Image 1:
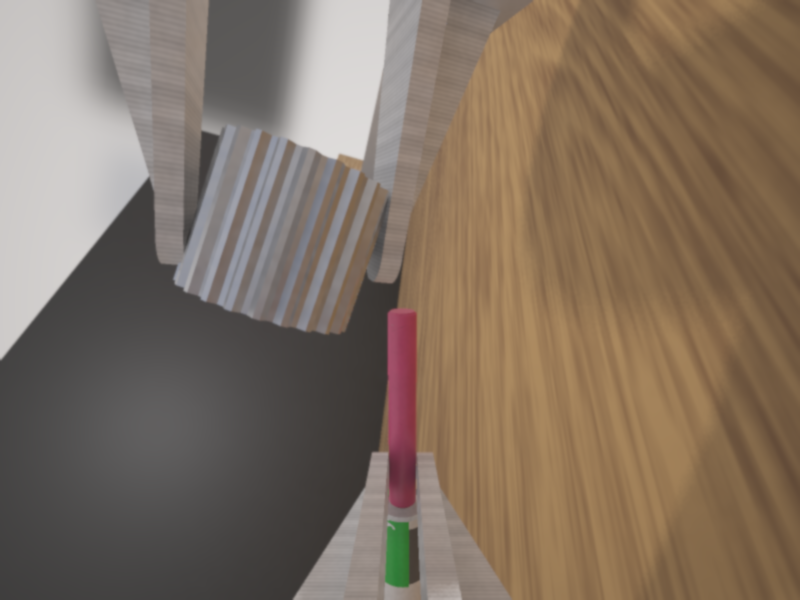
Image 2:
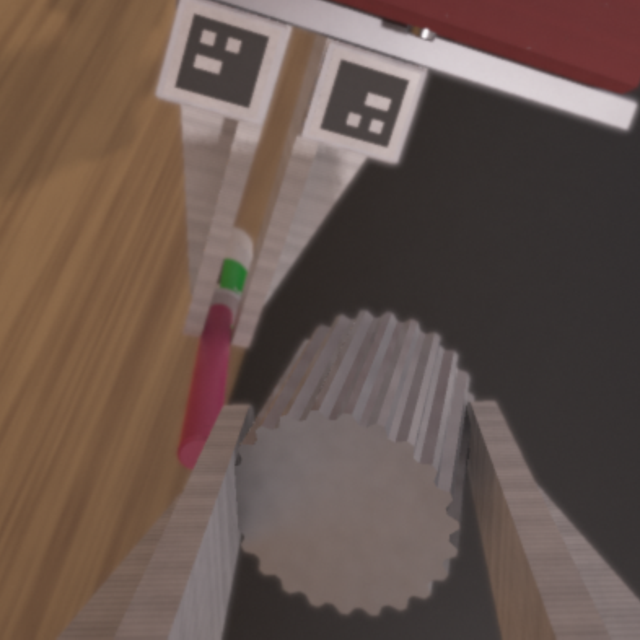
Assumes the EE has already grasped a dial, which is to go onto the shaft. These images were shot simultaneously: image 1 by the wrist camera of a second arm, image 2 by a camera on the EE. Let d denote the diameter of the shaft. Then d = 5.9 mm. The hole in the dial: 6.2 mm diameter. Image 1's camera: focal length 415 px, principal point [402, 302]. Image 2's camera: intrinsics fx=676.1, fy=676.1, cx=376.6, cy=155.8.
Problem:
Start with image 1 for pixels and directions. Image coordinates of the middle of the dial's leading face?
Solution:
[265, 304]

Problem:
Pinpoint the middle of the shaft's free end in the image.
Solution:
[402, 310]

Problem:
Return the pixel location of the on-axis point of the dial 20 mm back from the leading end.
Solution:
[306, 182]

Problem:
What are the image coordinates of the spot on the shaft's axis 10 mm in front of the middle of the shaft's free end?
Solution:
[402, 261]

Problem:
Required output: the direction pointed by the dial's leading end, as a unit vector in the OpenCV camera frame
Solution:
[-0.34, 0.94, 0.06]

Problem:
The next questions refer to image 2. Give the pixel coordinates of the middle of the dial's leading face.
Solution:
[380, 395]

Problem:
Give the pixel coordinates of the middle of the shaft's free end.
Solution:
[197, 455]

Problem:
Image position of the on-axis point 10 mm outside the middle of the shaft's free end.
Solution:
[189, 506]

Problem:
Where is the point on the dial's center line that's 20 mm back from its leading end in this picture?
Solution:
[343, 500]

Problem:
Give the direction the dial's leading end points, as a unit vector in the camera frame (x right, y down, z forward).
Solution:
[0.21, -0.25, 0.95]

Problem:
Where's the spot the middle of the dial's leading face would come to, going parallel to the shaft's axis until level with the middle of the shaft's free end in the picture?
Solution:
[375, 376]

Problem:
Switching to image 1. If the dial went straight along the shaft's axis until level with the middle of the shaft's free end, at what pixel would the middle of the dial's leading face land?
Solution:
[267, 333]

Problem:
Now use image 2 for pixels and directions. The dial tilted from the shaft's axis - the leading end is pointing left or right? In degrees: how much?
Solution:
Right, 20.8 deg

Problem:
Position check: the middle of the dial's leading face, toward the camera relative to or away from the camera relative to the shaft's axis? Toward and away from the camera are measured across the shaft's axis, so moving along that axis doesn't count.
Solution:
Toward

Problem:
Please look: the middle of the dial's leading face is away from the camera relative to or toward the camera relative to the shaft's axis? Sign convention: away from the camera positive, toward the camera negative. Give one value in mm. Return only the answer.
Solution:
-10
